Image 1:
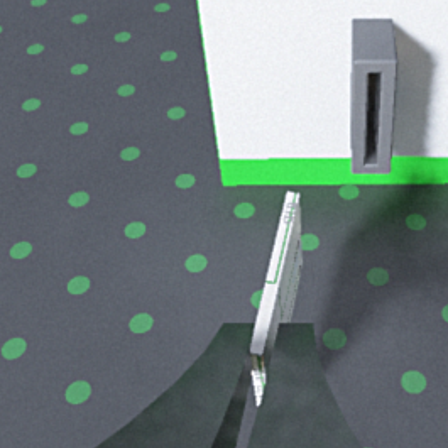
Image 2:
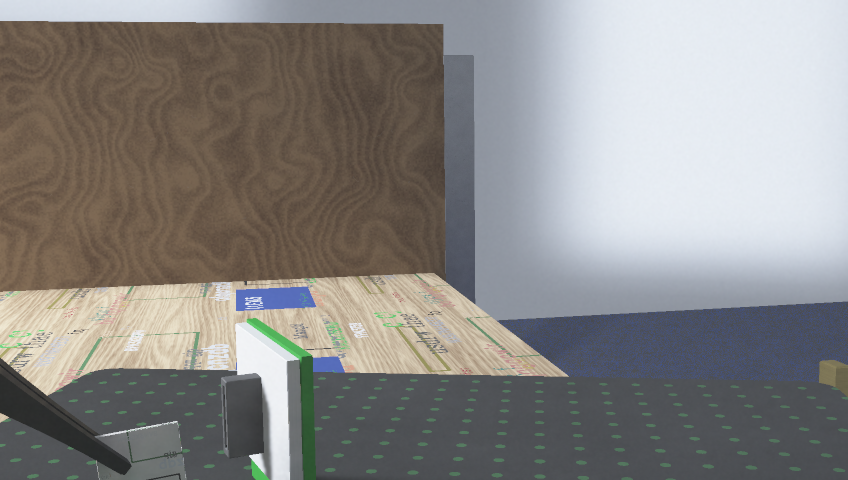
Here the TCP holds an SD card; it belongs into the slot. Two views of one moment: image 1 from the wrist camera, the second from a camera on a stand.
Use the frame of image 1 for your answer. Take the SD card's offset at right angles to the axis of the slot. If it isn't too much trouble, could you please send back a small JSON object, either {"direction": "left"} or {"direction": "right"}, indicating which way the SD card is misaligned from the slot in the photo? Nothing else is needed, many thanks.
{"direction": "left"}
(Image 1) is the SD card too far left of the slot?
yes
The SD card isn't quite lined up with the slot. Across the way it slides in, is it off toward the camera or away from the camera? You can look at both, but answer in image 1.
away
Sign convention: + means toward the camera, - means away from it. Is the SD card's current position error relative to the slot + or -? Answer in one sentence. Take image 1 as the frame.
The error is -.
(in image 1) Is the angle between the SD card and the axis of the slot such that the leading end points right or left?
Right
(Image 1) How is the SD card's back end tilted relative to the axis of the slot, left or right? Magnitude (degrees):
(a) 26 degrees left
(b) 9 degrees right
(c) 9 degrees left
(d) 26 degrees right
c
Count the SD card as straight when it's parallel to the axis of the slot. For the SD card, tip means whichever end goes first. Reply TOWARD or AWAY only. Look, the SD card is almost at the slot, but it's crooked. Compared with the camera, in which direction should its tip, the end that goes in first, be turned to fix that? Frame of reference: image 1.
AWAY
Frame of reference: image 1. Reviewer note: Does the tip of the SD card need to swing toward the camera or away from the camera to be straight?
The tip needs to swing 5° away from the camera.
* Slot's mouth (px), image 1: (373, 122)
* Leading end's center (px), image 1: (295, 228)
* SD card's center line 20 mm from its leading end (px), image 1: (274, 321)
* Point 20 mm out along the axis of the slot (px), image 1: (378, 199)
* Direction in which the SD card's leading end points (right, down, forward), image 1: [0.16, -0.72, 0.67]
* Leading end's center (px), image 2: (182, 450)
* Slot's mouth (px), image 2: (224, 417)
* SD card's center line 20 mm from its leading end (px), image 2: (129, 460)
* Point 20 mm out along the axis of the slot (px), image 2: (171, 425)
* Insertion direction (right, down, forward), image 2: [0.90, -0.07, 0.43]
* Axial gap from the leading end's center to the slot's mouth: 14 mm
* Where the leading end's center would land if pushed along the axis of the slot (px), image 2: (216, 445)
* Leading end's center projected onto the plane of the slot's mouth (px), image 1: (297, 177)
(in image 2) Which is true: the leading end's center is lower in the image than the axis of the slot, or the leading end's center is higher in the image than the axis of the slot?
Lower
